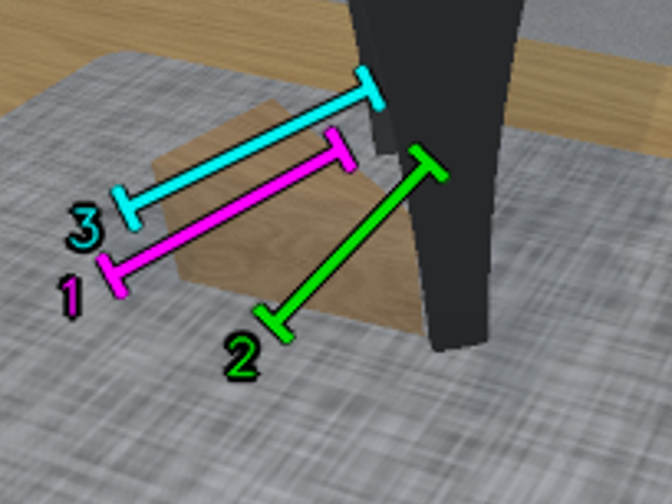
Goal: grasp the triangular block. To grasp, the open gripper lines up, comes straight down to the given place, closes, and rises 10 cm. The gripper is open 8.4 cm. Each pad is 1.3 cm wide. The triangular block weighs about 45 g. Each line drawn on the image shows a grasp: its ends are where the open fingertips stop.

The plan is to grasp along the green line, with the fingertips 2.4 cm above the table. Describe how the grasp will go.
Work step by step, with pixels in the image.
Open fingertips: [273, 324] and [428, 163]
Way in: clear.
The fingers overlap it by 1.8 cm from their tips.
Width at the pads: 1.7 cm
Once gripped, the pads press on it about 15° from head-on.
Weight: about 45 g
Center of mass: [285, 215], 2.8 cm horizontally from the middle of where it's gripped
The pads can hold that.
Answer: It's held firmly, and lifts cleanly.
